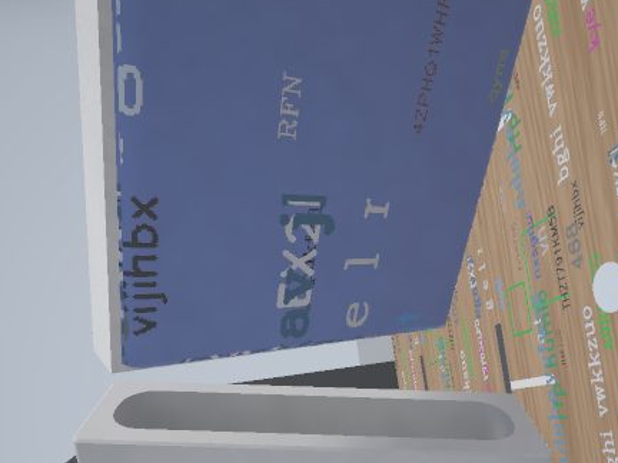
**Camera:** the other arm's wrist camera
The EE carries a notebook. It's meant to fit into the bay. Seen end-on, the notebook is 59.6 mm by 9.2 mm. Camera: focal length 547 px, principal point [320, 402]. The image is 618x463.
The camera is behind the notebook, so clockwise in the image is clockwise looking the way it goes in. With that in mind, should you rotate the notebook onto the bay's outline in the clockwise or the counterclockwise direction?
Rotate it in the clockwise direction.
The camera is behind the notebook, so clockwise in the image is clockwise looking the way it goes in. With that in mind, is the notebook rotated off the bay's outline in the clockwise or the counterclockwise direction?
It's rotated off in the counterclockwise direction.
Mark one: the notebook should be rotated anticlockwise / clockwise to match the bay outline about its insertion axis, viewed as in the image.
clockwise
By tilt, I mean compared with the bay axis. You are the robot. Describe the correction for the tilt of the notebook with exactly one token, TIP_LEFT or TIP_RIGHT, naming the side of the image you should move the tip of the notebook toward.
TIP_RIGHT
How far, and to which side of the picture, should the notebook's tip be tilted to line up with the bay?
6° to the right
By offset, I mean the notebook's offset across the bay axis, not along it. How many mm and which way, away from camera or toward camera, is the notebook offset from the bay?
4 mm away from the camera.
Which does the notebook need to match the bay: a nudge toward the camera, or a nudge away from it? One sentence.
It needs a nudge toward the camera.
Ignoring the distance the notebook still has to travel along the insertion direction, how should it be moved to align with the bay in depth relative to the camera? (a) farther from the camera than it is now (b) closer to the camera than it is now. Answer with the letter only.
b
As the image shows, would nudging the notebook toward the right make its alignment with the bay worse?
No
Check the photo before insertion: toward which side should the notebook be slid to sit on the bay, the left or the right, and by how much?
The right, 2 mm
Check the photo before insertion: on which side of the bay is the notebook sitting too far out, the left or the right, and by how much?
The left, 2 mm
